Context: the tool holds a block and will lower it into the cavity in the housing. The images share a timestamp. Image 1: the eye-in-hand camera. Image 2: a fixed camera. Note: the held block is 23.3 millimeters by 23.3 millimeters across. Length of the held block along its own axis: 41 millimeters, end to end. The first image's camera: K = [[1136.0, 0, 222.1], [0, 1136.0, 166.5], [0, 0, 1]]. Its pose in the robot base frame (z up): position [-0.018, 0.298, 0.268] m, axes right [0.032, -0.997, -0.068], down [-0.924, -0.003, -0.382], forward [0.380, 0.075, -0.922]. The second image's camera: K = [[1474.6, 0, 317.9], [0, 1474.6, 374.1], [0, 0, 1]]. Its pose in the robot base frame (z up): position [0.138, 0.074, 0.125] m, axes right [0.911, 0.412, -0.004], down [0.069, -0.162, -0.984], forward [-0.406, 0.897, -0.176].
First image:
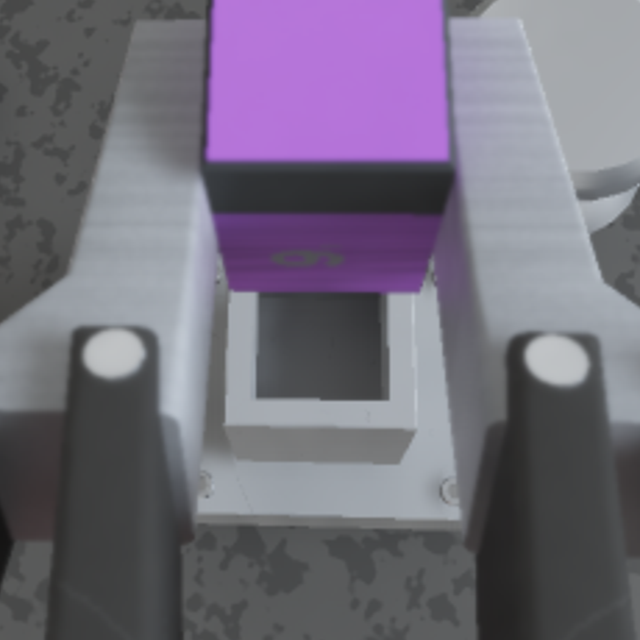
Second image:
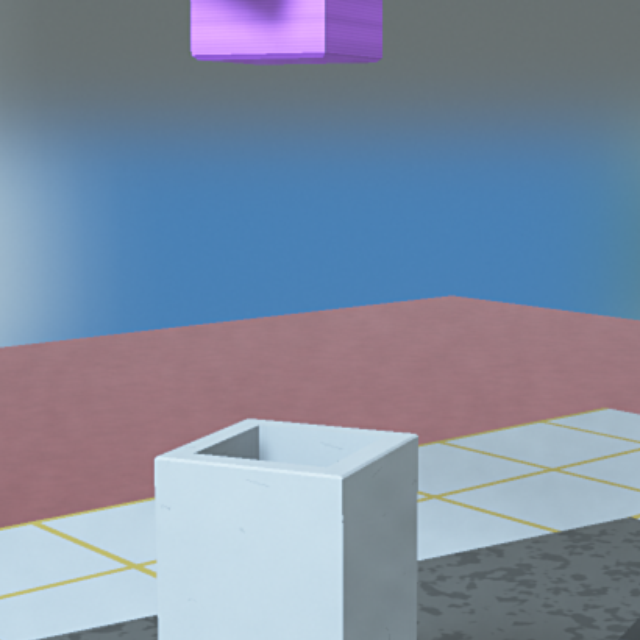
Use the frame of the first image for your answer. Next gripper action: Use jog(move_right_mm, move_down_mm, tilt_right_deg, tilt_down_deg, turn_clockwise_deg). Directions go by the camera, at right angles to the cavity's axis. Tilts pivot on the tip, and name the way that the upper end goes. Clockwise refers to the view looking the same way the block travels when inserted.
jog(0.1, 0.2, 0, 0, 0)
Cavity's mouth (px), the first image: (319, 331)
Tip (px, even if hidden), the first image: (324, 205)
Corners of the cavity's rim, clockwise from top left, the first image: (253, 265), (386, 267), (390, 401), (250, 398)
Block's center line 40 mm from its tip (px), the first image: (326, 58)
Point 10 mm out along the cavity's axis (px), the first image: (320, 317)
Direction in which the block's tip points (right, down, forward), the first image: [0.08, 0.38, 0.92]
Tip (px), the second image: (289, 61)
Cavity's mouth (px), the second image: (290, 444)
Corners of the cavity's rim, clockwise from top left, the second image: (192, 453), (258, 425), (383, 436), (326, 467)
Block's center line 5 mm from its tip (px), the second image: (289, 29)
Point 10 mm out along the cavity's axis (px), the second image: (290, 387)
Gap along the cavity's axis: 63.9 mm
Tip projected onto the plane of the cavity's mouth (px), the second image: (291, 444)
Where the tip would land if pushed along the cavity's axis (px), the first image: (319, 330)
